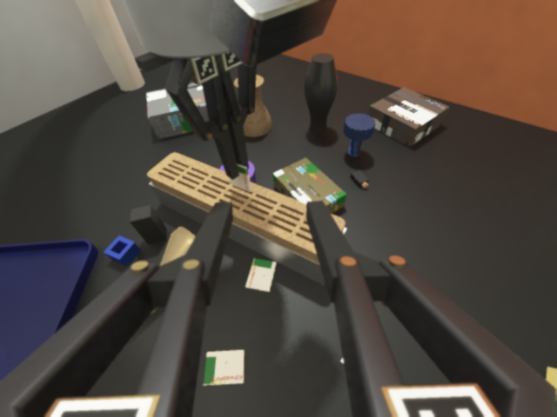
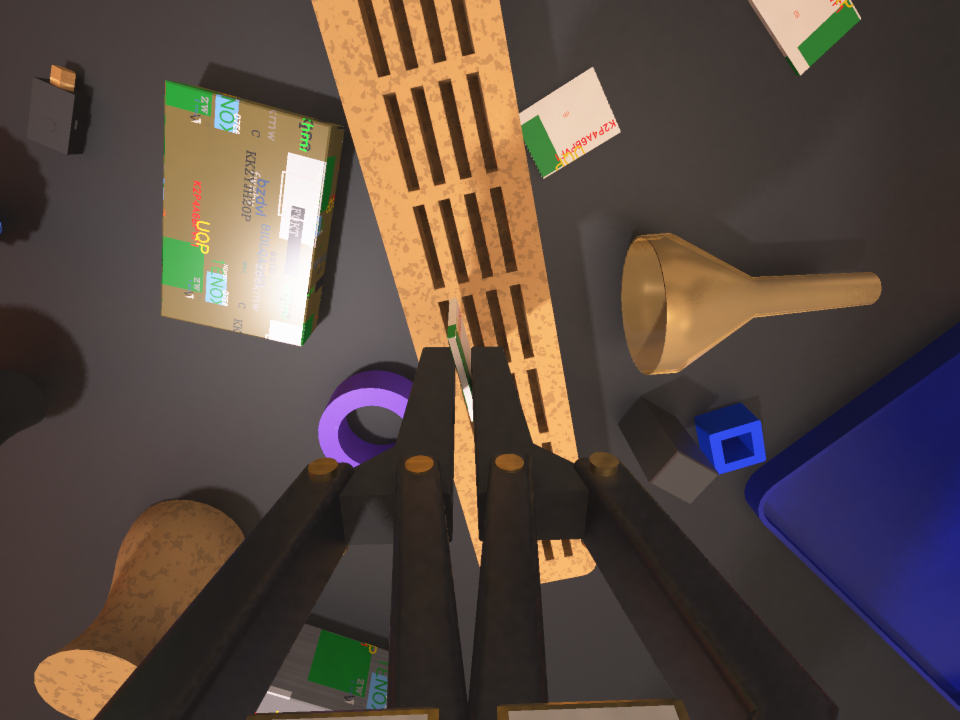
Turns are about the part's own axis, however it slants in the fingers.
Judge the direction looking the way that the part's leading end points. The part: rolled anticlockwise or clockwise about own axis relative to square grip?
Anticlockwise

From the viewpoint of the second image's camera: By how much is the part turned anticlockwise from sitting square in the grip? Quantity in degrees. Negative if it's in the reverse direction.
14

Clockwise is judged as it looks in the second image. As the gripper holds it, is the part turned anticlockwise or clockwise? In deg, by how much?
14° anticlockwise

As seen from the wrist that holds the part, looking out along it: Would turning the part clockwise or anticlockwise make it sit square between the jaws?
Clockwise
